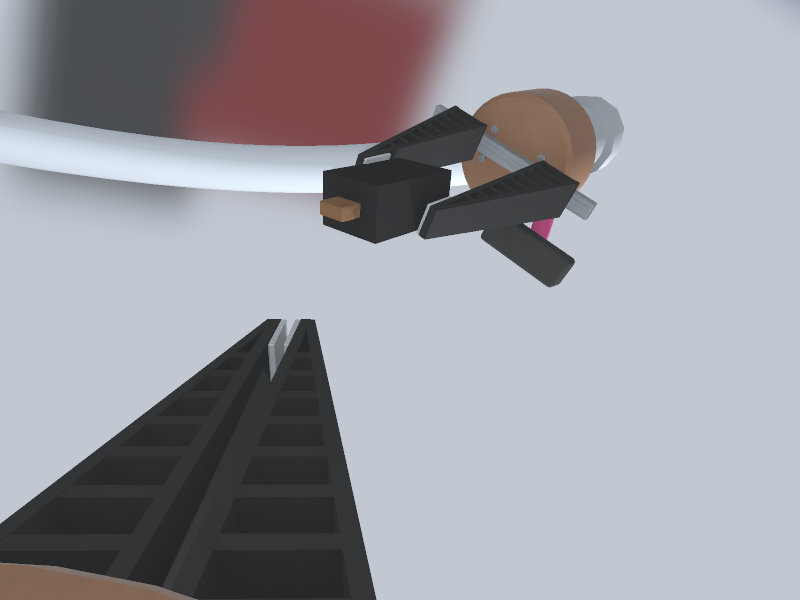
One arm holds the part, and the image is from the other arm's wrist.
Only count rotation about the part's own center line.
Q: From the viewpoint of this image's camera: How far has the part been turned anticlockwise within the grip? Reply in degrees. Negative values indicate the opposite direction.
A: +20
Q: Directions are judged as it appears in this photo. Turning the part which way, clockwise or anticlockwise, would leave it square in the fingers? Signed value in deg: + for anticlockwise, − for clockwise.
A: -20
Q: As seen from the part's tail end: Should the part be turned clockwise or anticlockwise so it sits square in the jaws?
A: Anticlockwise
